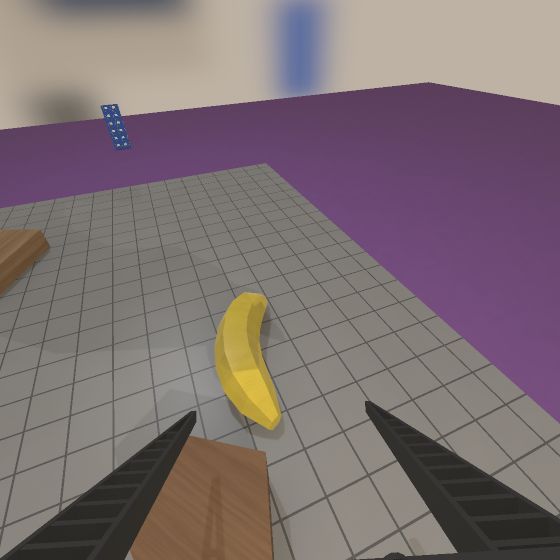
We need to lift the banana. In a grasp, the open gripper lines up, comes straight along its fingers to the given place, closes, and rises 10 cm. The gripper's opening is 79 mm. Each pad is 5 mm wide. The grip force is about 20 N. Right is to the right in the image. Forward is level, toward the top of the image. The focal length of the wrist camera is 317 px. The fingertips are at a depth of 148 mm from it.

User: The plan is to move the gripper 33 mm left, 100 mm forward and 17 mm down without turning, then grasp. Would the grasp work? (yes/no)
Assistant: no
